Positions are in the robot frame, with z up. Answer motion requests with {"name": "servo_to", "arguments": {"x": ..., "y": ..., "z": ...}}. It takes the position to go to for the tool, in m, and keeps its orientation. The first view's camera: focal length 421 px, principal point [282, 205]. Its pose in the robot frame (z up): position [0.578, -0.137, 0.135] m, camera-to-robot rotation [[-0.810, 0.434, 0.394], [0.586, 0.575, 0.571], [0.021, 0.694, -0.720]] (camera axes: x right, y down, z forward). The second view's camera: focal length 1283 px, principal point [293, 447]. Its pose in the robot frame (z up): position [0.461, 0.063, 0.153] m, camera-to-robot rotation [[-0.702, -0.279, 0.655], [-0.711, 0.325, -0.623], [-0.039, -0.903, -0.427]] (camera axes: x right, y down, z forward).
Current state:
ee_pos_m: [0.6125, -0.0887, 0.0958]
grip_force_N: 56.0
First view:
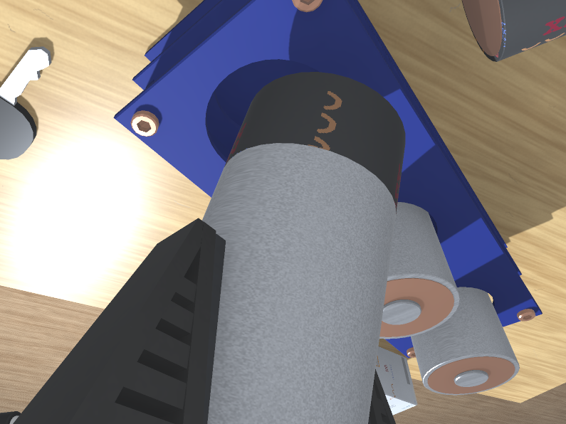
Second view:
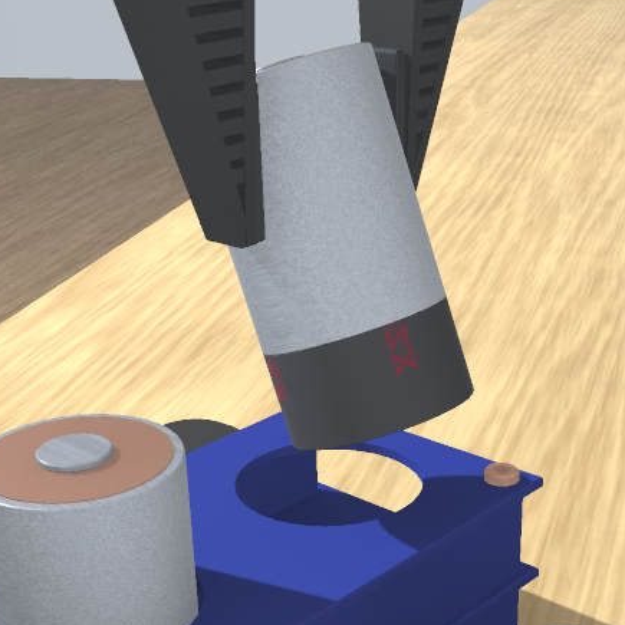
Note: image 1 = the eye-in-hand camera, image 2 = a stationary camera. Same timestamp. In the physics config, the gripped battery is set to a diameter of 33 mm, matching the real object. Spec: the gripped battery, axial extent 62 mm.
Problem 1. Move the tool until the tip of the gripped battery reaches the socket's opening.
{"name": "servo_to", "arguments": {"x": 0.6254, "y": -0.0877, "z": 0.0797}}
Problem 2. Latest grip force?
56.0 N
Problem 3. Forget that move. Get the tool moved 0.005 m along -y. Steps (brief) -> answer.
Now at [0.6125, -0.0887, 0.0958]
Move by [0.0000, -0.0050, 0.0000]
x: 0.6125 + 0.0000 = 0.6125
y: -0.0887 - 0.0050 = -0.0937
z: 0.0958 + 0.0000 = 0.0958
Final answer: {"name": "servo_to", "arguments": {"x": 0.6125, "y": -0.0937, "z": 0.0958}}
